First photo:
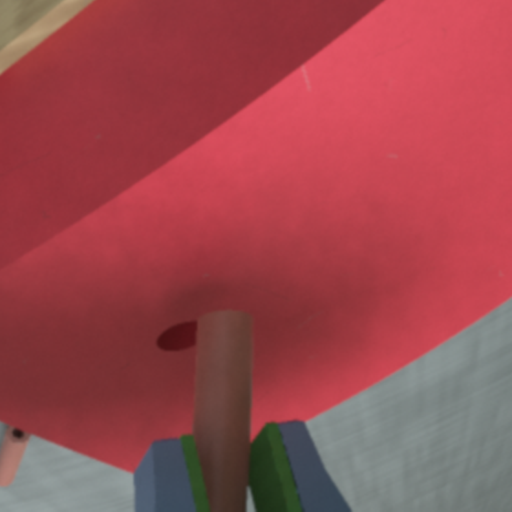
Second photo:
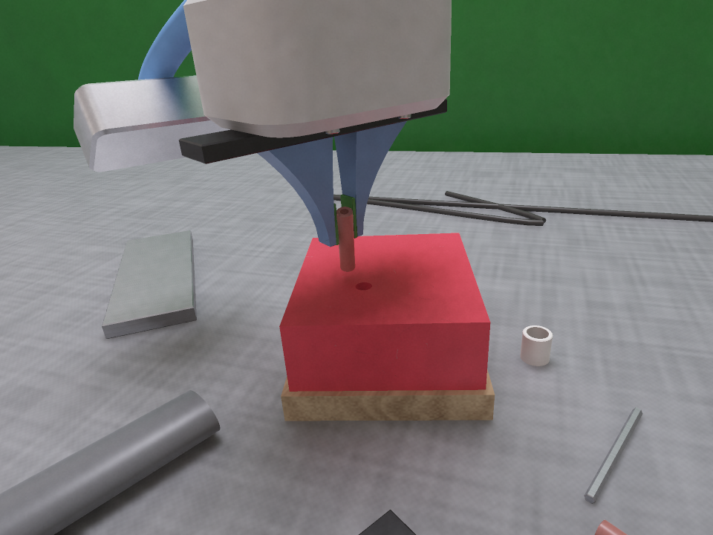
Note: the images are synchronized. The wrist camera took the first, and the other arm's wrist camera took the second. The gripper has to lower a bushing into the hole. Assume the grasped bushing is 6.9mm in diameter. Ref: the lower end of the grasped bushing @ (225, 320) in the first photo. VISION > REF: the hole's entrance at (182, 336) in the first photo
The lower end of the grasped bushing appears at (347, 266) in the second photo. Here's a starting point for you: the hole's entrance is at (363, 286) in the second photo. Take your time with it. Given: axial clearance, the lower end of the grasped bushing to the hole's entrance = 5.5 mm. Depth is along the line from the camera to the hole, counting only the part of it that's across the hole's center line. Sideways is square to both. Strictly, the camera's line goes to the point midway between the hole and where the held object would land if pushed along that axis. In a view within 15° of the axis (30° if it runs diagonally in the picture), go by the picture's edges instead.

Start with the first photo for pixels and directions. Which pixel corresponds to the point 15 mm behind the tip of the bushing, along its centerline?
(221, 441)

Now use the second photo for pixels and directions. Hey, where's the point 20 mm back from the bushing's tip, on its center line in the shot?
(345, 232)

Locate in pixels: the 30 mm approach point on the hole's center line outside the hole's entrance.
(359, 222)

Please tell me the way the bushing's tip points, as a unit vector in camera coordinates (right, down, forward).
[0.03, 0.71, 0.70]

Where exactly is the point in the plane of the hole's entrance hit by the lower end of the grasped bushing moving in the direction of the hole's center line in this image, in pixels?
(348, 277)

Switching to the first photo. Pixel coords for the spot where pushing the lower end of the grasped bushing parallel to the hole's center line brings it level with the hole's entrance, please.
(213, 284)

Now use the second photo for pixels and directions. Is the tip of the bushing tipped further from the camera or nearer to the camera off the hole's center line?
further

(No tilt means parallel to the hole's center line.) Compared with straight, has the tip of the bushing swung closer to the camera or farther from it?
farther

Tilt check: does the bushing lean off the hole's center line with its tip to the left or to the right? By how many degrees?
1 degree left

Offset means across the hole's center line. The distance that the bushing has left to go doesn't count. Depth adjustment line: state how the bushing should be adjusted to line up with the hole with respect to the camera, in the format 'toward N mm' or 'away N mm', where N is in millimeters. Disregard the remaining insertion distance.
toward 10 mm

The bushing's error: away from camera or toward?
Away from the camera.
